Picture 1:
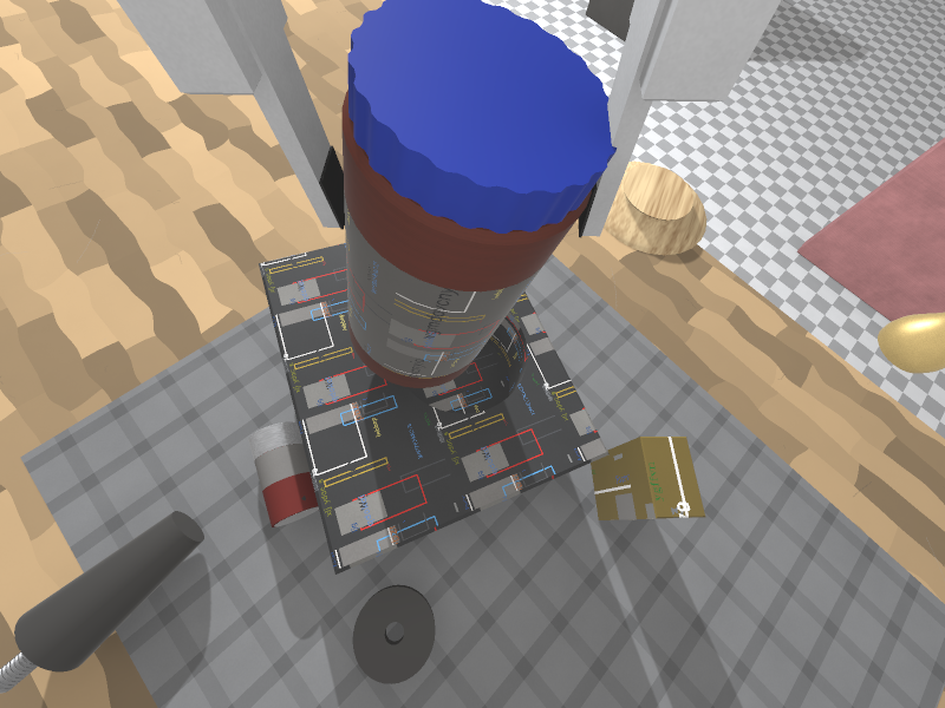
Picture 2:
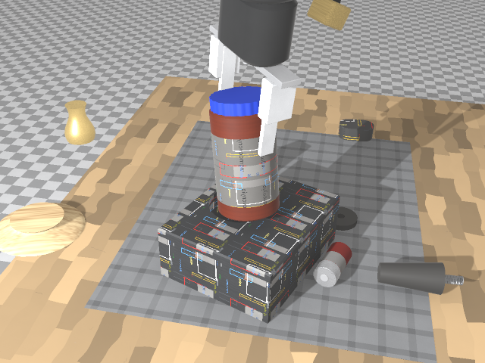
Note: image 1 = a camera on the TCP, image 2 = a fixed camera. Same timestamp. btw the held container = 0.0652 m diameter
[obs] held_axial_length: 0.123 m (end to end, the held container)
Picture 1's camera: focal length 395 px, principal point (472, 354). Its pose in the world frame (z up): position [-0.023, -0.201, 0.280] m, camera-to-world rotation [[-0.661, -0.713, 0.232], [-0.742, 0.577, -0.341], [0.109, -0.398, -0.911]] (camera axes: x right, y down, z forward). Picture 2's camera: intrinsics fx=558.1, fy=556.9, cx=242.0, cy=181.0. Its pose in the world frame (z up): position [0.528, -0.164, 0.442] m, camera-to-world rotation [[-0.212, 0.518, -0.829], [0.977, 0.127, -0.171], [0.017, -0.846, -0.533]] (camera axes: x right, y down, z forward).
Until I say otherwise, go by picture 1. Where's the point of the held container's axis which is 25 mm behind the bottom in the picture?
(424, 302)

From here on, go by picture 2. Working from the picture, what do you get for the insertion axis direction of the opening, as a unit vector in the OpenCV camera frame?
[-0.02, 0.85, 0.53]

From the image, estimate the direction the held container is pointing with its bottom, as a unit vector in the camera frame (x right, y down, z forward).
[0.07, 0.91, 0.41]

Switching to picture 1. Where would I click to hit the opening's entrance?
(461, 348)

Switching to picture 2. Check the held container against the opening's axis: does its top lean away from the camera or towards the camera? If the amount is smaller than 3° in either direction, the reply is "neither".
Away

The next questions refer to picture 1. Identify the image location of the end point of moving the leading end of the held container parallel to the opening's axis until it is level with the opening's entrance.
(417, 336)

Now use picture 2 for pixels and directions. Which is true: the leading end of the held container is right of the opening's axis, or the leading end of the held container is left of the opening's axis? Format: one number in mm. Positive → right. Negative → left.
9.4

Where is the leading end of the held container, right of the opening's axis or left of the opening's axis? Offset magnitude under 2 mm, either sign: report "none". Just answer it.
Right

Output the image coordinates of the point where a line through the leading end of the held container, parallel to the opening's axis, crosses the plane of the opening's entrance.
(248, 215)

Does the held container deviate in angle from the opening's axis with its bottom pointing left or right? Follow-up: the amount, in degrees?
Right, 5°

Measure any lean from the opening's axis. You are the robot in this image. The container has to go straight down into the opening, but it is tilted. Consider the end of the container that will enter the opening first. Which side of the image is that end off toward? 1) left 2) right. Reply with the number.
2

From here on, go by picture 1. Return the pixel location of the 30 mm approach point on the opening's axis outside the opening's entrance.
(467, 321)

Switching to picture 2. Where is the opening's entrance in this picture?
(240, 203)

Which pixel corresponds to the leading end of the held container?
(248, 207)

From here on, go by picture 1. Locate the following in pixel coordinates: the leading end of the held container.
(417, 326)

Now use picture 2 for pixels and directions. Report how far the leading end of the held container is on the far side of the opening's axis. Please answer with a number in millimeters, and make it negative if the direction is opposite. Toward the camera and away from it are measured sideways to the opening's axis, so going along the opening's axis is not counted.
-22.2

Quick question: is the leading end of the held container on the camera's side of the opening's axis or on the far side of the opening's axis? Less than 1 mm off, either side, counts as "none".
Camera's side

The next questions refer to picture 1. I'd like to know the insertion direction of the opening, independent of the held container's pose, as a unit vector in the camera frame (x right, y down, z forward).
[-0.11, 0.40, 0.91]

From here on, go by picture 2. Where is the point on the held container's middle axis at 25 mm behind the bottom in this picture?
(247, 186)

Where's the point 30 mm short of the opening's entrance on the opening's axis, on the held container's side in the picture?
(240, 180)

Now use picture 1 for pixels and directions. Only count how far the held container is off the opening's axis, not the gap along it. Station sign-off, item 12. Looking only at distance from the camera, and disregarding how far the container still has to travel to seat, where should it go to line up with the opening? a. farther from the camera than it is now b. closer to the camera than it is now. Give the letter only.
b

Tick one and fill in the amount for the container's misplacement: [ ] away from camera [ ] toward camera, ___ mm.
Away from camera, 4.9 mm
